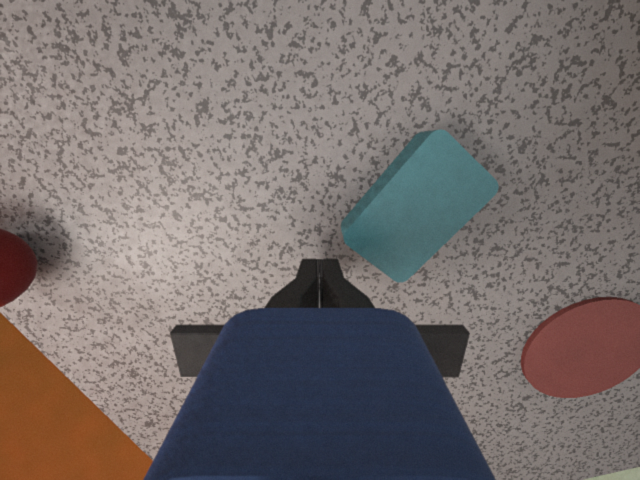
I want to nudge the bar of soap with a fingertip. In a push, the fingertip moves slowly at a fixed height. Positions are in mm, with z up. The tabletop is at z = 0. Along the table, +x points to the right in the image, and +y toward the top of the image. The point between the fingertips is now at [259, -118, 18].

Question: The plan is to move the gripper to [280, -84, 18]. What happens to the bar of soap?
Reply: It slides, and turns clockwise by about 15° (seen from above).

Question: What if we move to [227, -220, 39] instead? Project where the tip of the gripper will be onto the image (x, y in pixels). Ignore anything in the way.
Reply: [274, 414]
